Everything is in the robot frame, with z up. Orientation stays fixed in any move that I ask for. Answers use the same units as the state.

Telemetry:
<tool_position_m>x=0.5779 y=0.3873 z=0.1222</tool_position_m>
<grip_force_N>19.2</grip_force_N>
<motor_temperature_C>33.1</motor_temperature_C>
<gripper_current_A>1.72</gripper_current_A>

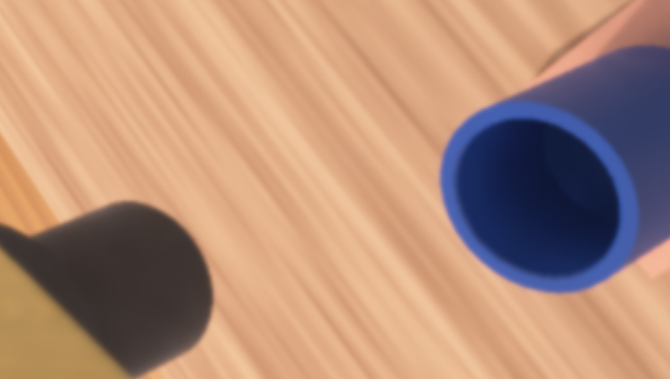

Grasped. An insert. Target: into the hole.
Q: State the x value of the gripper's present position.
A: 0.5779
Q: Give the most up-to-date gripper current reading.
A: 1.72 A
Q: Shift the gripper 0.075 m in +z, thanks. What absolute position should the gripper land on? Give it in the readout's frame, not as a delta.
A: x=0.5779 y=0.3873 z=0.1972
